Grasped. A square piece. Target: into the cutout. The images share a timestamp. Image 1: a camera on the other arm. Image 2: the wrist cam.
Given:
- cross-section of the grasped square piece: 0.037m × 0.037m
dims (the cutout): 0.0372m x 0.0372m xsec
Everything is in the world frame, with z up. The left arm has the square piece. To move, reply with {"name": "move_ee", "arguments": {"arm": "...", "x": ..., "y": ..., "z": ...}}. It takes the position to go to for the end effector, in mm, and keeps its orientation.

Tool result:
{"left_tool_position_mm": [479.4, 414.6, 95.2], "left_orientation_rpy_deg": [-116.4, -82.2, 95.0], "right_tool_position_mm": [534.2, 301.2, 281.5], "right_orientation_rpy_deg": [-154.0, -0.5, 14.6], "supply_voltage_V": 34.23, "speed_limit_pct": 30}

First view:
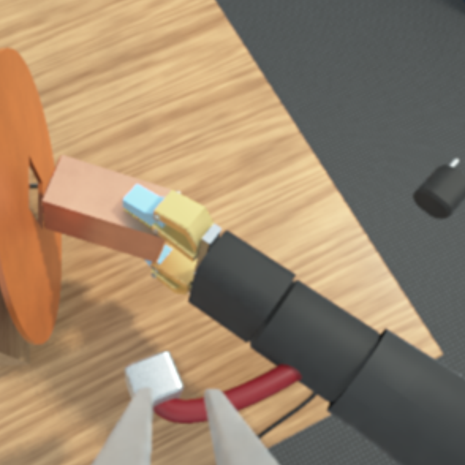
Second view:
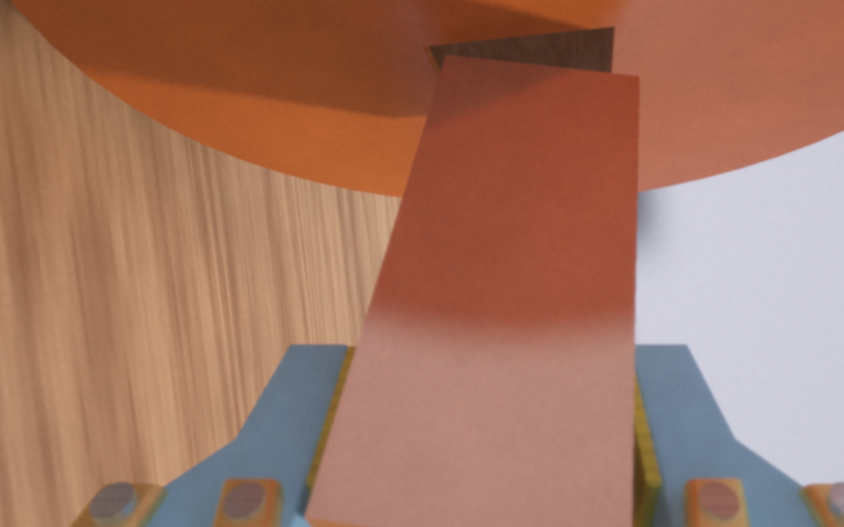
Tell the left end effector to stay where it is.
{"name": "move_ee", "arguments": {"arm": "left", "x": 479.4, "y": 414.6, "z": 95.2}}
